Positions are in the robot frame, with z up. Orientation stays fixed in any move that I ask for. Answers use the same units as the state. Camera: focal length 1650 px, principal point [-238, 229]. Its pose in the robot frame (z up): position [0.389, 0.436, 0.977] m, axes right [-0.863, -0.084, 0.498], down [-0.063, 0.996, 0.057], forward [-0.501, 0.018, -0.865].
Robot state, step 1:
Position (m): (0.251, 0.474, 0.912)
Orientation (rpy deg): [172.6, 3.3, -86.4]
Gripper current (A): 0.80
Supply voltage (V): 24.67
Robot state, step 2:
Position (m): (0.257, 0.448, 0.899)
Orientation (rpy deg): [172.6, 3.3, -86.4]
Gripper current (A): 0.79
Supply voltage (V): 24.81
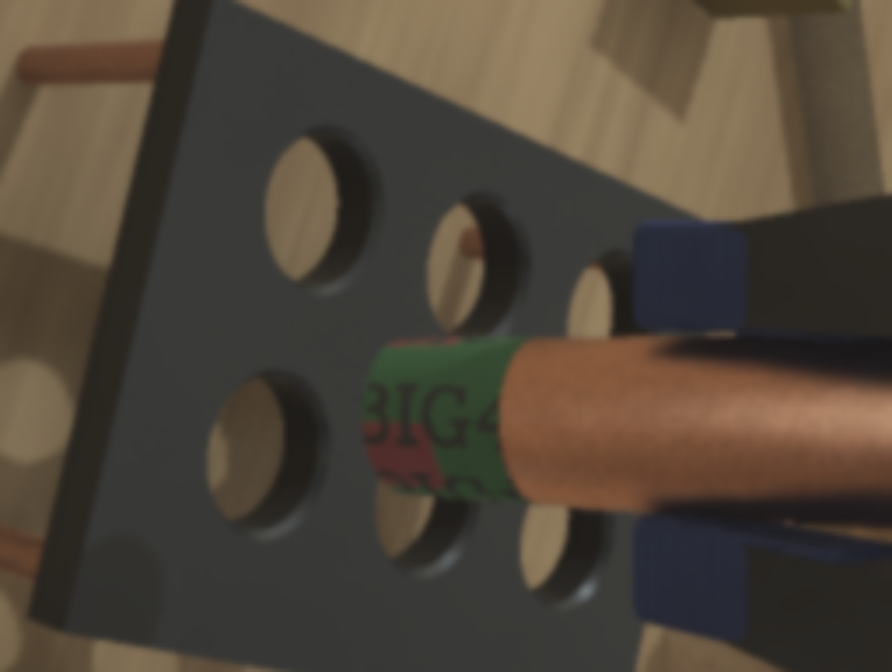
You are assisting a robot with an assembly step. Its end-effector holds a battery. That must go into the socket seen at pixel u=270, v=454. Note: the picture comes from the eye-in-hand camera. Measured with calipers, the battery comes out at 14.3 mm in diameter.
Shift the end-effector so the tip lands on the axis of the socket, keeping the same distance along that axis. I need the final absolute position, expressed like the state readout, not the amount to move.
(0.245, 0.456, 0.899)
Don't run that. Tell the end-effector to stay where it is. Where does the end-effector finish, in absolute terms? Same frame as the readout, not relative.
(0.257, 0.448, 0.899)
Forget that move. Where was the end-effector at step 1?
(0.251, 0.474, 0.912)
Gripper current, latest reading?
0.79 A
